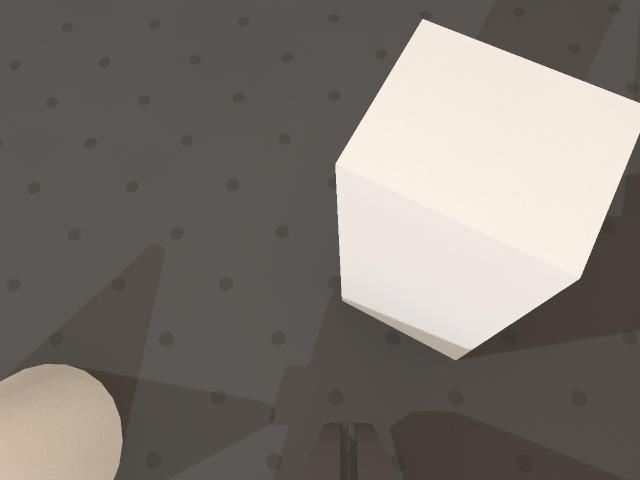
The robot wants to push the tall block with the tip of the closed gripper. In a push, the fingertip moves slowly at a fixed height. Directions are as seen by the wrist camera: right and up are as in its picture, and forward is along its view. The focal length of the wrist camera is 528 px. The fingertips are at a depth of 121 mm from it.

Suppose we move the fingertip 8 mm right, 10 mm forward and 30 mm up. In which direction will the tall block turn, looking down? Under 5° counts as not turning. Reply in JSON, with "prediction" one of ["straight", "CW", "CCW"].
{"prediction": "CW"}
